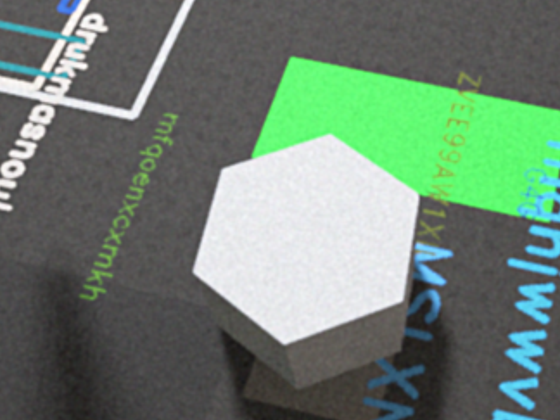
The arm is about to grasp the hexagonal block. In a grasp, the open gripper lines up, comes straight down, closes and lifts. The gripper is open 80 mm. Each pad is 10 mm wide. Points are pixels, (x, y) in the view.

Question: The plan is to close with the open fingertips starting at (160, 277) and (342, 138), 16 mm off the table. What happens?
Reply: It slips out as the fingers close.
